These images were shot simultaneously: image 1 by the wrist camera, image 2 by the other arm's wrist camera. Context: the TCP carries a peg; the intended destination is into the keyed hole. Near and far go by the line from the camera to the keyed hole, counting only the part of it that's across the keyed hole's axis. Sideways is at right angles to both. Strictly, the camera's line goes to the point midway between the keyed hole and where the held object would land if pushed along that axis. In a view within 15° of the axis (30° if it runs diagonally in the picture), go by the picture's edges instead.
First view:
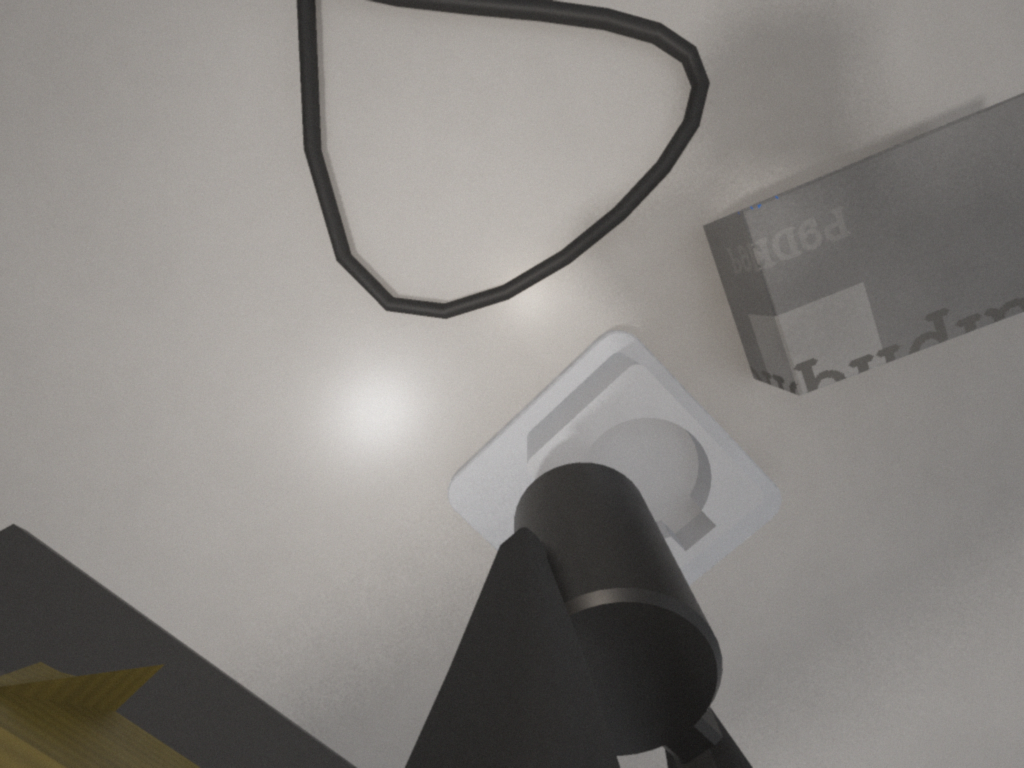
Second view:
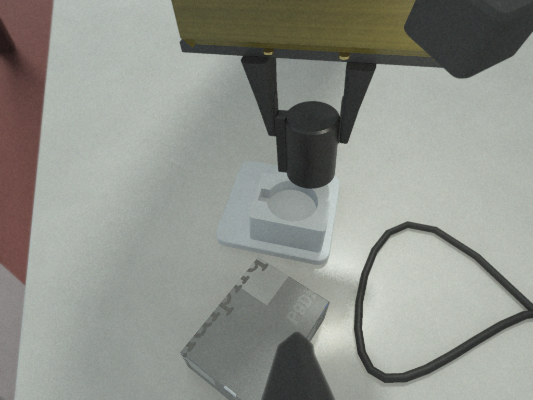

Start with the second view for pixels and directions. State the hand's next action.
Tilt the peg's back end 5° to the right and 3° toward the viewer, pivoting on its leading end. Shift the peg 9 mm to the left and 15 mm toward the viewer. Then slide it straight in.
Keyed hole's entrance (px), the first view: (644, 481)
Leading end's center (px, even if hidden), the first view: (580, 520)
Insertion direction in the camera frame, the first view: [0.03, -0.18, 0.98]
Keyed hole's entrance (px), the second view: (292, 200)
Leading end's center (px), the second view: (310, 172)
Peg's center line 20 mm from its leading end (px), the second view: (311, 147)
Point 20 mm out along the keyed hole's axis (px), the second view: (294, 178)
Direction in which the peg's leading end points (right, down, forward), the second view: [0.07, 0.66, 0.74]
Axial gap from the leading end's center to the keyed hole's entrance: 11 mm
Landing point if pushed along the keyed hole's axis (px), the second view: (309, 183)
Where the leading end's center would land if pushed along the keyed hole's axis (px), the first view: (575, 500)
